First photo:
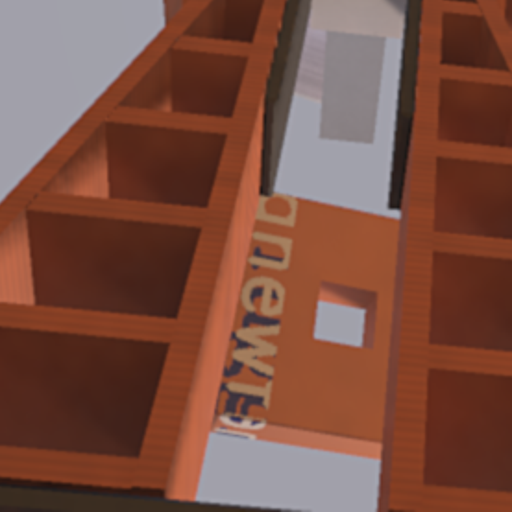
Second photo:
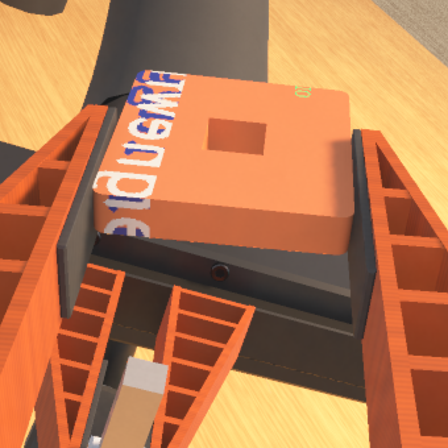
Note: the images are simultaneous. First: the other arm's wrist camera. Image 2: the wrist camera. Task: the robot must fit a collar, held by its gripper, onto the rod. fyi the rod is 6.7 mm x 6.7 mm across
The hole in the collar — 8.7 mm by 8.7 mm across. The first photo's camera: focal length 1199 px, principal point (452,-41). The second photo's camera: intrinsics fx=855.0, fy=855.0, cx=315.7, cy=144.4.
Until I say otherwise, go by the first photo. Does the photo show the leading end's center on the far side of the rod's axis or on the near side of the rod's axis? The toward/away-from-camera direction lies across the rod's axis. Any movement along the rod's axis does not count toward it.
near side
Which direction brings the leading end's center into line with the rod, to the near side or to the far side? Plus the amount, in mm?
far side, 5 mm
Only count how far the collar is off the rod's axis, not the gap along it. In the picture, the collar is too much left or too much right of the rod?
Too much right
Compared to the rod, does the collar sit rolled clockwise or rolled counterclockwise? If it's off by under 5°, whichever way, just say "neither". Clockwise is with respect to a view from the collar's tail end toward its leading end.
neither
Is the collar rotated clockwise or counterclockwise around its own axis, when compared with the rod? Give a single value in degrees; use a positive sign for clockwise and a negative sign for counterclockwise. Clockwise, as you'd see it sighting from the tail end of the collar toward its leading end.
1
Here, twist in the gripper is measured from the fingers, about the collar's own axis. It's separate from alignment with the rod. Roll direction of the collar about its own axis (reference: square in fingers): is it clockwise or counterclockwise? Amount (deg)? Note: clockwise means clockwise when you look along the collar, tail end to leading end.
clockwise, 1°
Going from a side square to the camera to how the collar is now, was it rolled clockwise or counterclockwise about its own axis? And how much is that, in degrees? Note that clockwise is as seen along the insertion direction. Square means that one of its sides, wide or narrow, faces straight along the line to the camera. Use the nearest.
clockwise, 28°
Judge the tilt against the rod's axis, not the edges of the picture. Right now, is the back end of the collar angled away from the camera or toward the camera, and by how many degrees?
Away from the camera, 6 degrees
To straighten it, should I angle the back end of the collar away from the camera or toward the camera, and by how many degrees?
Toward the camera, 6 degrees
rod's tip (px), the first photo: (349,120)
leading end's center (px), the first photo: (346,314)
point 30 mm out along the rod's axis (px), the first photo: (336,253)
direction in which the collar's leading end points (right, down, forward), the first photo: [0.35, -0.61, -0.71]
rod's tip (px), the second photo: (146,374)
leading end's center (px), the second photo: (232,173)
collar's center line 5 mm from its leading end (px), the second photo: (234,145)
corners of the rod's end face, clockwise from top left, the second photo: (129,356), (168,365), (163,394), (122,384)
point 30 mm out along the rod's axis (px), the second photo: (199,227)
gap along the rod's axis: 38 mm
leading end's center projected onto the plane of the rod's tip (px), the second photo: (164,358)
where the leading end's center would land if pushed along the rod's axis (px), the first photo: (365,153)
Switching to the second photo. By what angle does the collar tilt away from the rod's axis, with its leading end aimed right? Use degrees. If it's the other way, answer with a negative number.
13
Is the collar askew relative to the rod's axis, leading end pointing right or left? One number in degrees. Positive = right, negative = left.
13
